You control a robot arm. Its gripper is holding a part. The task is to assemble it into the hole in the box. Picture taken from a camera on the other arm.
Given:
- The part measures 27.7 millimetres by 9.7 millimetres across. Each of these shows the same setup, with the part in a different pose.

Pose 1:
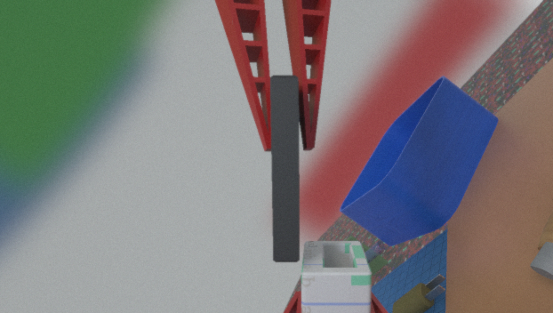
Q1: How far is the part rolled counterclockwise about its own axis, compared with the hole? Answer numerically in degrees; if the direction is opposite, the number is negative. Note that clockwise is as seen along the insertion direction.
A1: +2.2

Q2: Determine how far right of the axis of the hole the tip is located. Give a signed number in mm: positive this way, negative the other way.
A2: -20.6

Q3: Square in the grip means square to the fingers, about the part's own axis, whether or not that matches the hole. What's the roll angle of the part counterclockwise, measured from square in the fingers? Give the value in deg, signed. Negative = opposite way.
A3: -17.1

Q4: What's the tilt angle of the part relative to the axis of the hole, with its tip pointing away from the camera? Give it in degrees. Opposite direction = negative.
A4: -4.1
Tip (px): [287, 253]

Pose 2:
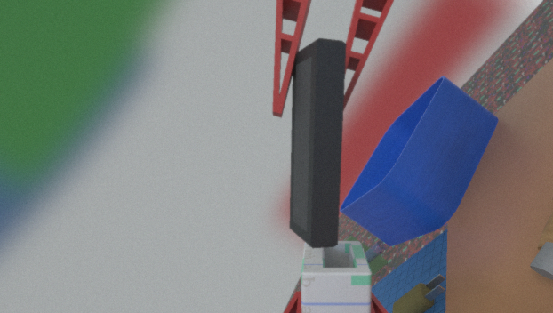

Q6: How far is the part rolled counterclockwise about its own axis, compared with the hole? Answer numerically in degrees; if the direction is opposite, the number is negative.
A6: +18.7

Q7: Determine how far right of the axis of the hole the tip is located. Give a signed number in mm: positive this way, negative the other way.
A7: -10.4

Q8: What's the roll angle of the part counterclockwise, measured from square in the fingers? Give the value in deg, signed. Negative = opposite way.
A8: +18.0

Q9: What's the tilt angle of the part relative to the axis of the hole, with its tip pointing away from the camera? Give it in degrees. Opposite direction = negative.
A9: -2.1
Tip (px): [311, 238]

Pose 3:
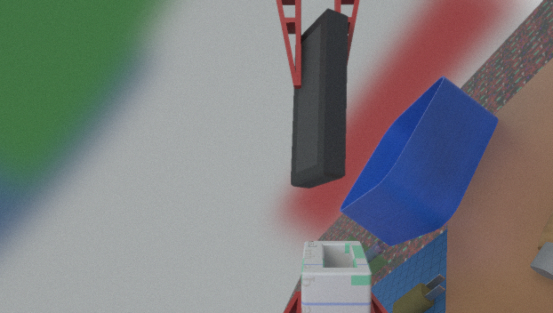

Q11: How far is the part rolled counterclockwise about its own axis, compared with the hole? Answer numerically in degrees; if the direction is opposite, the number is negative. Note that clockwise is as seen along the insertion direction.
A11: +29.2

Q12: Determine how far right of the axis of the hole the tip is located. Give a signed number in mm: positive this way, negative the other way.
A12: -9.1

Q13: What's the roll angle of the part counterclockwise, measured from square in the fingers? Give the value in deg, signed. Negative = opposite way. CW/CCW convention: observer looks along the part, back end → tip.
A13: +29.6

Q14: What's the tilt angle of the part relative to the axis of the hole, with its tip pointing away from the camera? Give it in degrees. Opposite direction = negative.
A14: -20.4
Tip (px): [316, 182]

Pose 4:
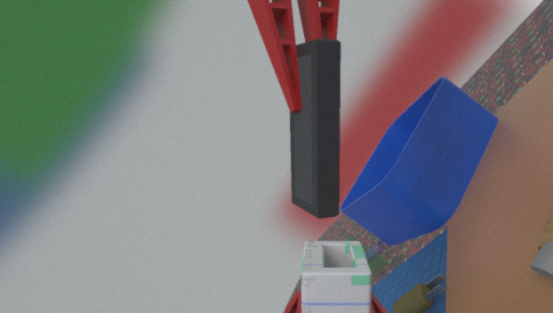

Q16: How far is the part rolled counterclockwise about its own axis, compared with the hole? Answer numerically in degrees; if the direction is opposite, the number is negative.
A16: +25.4

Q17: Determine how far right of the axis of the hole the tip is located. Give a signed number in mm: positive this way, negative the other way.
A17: -10.2

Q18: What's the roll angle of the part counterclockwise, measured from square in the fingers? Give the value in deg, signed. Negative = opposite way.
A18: 0.0

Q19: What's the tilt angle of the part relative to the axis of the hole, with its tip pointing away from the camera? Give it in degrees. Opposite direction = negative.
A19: +2.8
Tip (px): [314, 210]
